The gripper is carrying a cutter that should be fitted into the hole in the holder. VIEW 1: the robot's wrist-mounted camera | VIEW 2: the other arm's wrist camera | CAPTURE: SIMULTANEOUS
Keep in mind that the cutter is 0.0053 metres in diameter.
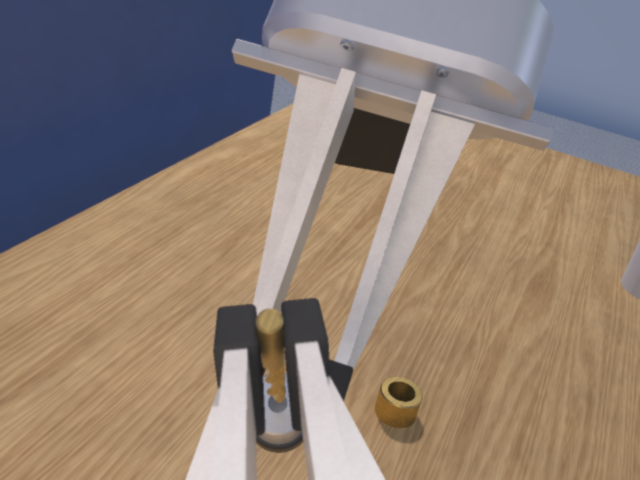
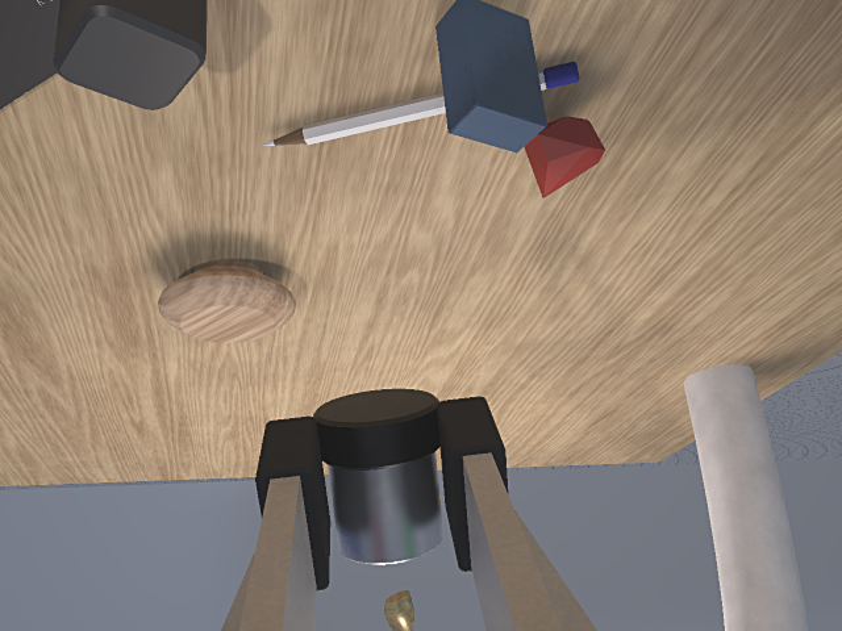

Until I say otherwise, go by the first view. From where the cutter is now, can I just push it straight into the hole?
Yes. It's lined up and straight, so push it straight in.
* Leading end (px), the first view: (276,394)
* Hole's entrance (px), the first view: (277,402)
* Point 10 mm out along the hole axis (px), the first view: (276,394)
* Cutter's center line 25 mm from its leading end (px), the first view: (274,371)
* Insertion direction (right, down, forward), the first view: [-0.03, 0.45, 0.89]
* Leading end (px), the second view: (397,596)
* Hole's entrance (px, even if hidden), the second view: (391,541)
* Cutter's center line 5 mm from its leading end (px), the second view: (400,622)
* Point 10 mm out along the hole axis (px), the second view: (397,594)
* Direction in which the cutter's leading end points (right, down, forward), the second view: [-0.10, -0.98, -0.16]
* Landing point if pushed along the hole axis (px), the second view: (391,541)
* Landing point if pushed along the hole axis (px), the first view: (277,402)
